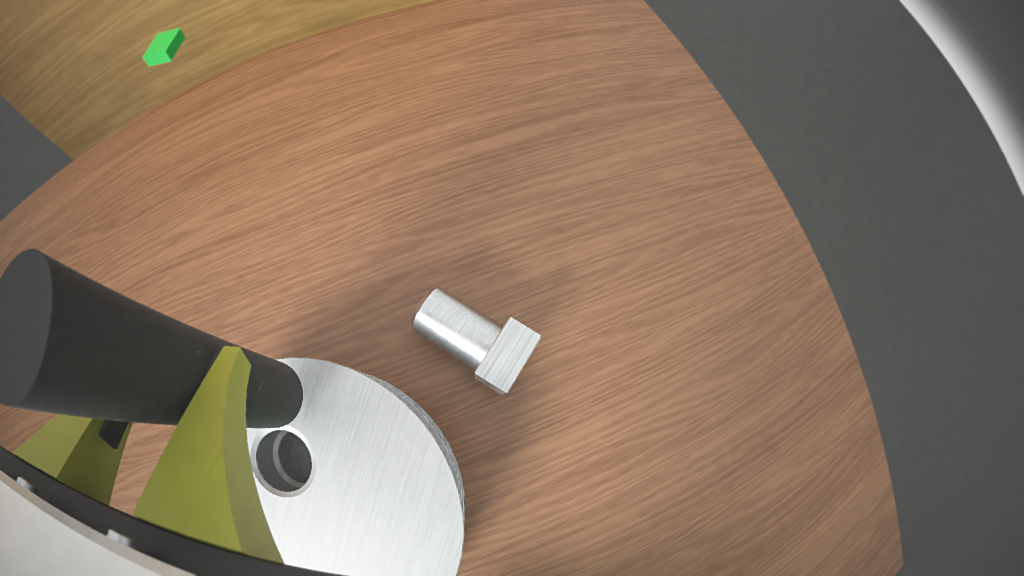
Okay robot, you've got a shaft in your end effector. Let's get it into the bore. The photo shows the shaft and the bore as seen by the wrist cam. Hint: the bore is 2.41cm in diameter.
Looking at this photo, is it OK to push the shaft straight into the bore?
No. Move the shaft 24.1 mm down in the image and 6.6 mm away from the camera. Then push it straight in.
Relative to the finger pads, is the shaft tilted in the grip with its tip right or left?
Left
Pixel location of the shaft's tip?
(272, 394)
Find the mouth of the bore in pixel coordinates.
(281, 461)
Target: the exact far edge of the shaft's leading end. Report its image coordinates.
(244, 396)
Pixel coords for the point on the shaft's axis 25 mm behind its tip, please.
(237, 387)
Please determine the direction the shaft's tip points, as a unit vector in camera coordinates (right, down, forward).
[-0.10, 0.30, 0.95]
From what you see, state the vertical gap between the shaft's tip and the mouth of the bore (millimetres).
14.2
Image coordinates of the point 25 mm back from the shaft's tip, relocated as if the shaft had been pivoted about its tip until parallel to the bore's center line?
(236, 390)
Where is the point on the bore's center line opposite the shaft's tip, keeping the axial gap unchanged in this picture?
(265, 465)
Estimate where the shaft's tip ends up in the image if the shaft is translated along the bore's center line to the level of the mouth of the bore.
(289, 396)
